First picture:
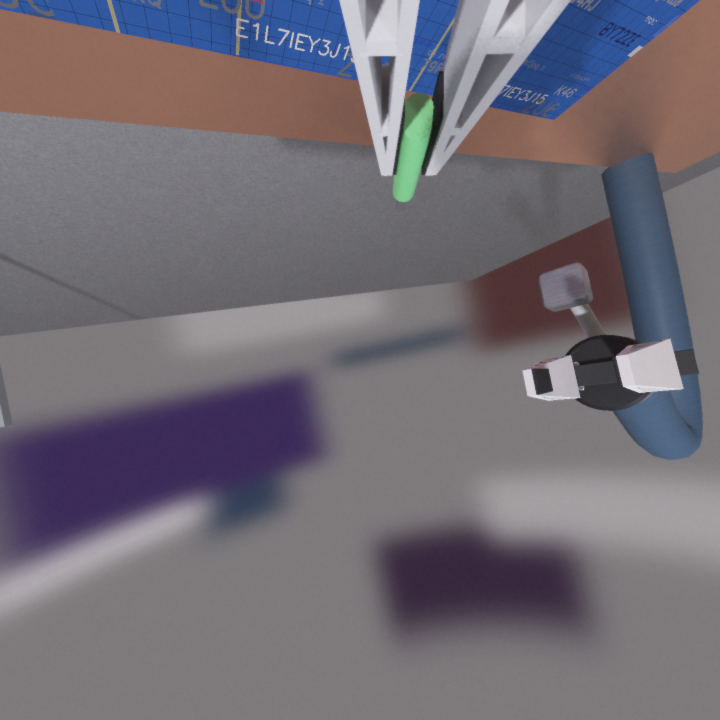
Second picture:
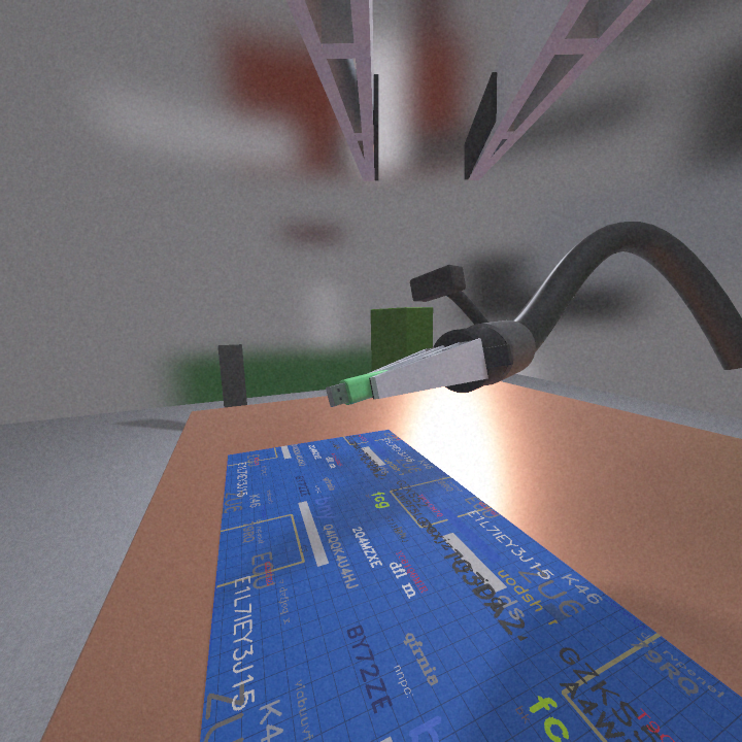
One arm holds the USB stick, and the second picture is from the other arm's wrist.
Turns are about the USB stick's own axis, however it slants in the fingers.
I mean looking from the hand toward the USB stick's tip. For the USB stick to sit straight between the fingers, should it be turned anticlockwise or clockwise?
Anticlockwise
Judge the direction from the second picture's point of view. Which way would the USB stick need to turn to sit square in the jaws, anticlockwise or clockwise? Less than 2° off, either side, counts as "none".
Clockwise
